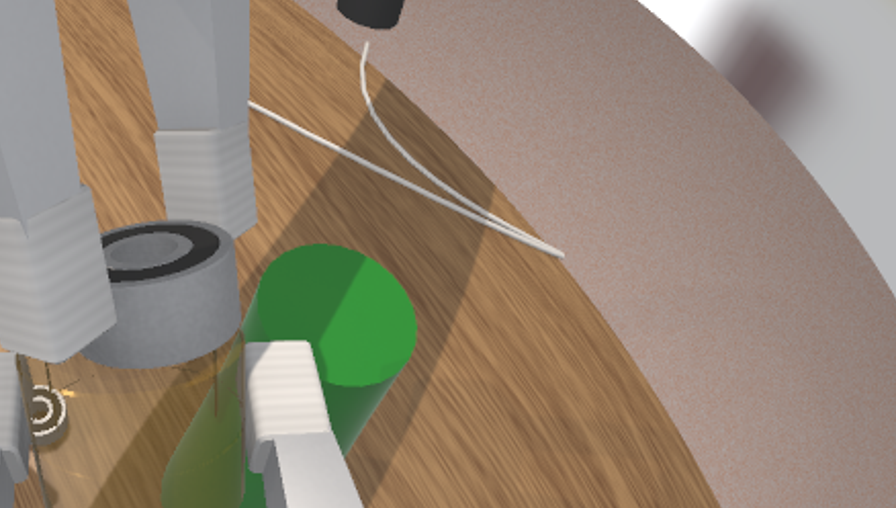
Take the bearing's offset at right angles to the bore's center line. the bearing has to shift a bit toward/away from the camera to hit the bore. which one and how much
toward, 1 mm
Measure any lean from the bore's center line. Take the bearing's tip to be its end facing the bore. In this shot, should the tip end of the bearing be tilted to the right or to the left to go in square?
It should be tilted to the left.
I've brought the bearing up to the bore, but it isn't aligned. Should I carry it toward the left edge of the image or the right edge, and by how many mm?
The left edge, 4 mm
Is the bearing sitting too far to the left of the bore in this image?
No
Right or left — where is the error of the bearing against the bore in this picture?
Right
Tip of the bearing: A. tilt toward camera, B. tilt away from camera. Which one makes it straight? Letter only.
A
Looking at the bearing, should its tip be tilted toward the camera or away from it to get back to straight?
toward
